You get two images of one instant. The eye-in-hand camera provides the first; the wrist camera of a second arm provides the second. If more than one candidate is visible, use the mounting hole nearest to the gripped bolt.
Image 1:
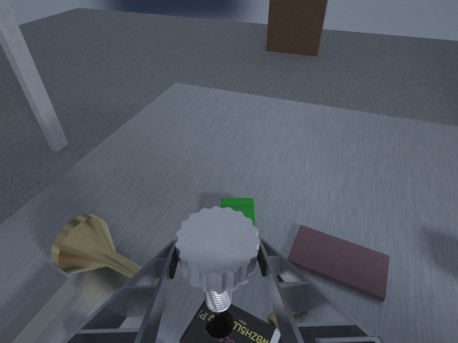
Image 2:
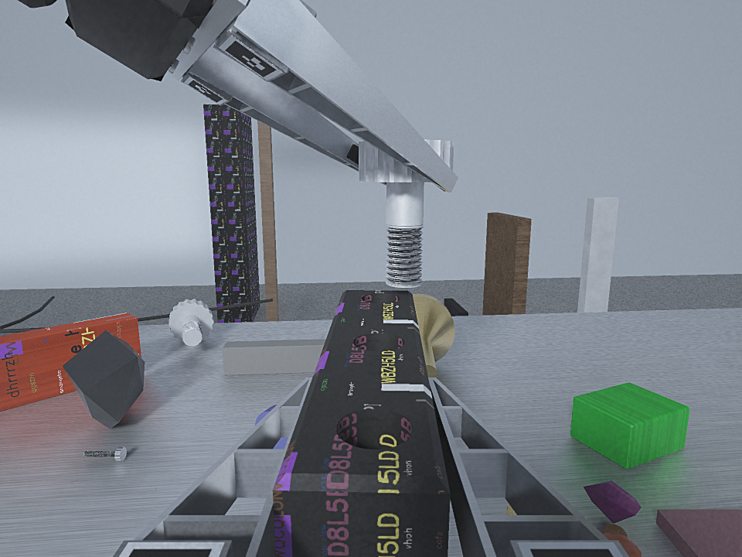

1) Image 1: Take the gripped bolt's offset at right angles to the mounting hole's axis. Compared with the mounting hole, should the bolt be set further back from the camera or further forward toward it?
Further forward
